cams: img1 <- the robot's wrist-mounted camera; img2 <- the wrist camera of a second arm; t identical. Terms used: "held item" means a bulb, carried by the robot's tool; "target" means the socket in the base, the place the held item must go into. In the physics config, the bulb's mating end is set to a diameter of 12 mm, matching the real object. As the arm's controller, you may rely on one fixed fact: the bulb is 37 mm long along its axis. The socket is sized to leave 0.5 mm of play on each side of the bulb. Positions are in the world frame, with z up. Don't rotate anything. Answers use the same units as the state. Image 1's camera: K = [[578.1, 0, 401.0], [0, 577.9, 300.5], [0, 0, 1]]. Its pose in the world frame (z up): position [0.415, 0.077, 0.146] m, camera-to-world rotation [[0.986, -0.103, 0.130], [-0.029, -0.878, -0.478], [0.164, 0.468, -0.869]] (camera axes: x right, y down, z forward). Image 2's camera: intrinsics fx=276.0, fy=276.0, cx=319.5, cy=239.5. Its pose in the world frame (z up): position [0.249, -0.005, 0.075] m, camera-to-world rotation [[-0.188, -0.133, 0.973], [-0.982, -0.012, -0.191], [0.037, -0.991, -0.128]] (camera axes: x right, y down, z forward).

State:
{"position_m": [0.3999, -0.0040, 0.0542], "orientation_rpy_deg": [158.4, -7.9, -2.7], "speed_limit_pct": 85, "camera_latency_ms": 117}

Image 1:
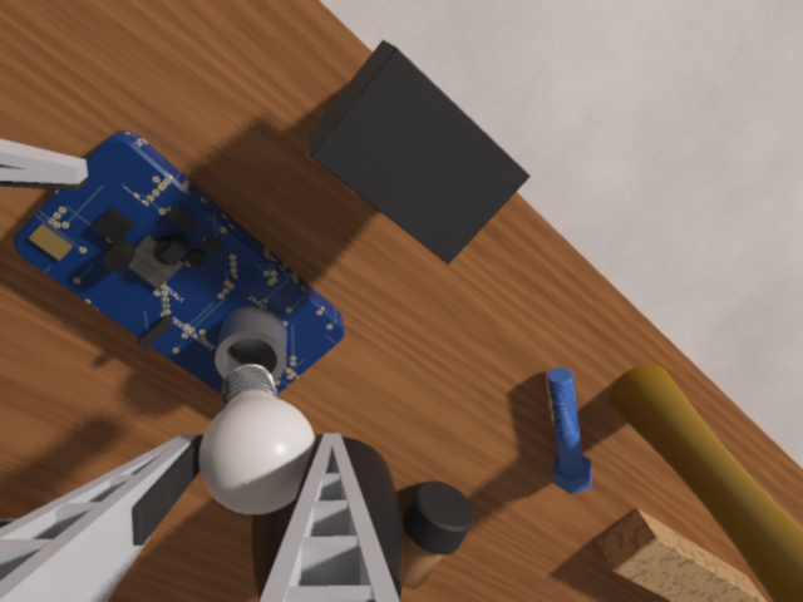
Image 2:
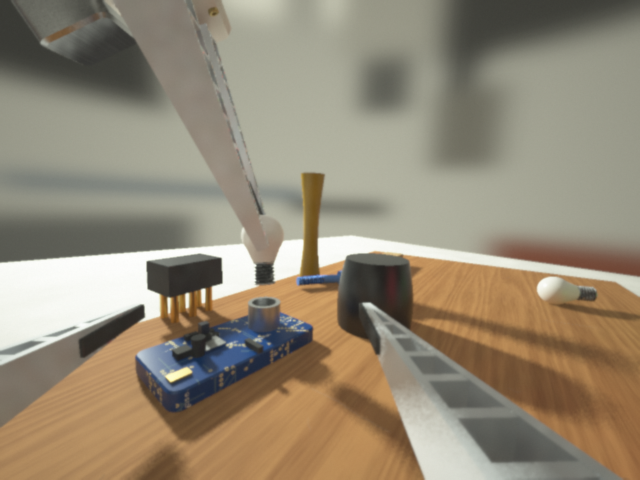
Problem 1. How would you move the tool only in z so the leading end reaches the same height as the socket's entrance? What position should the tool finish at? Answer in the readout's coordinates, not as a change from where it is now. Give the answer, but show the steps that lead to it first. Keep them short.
Now at [0.3999, -0.0040, 0.0542]
Move by [0.0000, 0.0000, -0.0101]
x: 0.3999 + 0.0000 = 0.3999
y: -0.0040 + 0.0000 = -0.0040
z: 0.0542 - 0.0101 = 0.0441
So: [0.3999, -0.0040, 0.0441]
